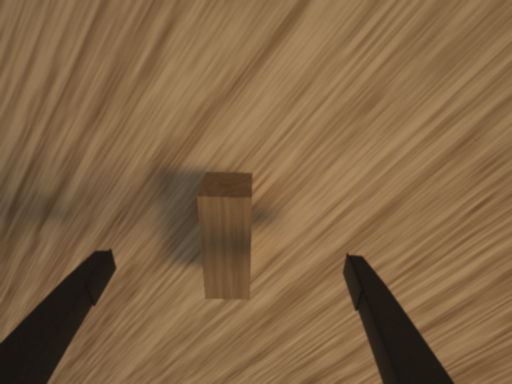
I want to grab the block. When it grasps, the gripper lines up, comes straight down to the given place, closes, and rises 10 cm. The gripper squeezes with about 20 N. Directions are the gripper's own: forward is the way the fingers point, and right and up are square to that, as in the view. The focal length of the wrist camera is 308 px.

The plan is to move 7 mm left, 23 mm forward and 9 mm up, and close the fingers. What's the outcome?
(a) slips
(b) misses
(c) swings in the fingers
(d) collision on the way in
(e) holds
e

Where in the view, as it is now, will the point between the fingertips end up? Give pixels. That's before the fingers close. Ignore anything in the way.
(217, 212)

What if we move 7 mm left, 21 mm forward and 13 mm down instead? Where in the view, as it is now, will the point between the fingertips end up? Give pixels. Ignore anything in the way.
(218, 252)

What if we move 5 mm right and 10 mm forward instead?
(242, 245)

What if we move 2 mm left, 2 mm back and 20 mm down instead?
(226, 298)
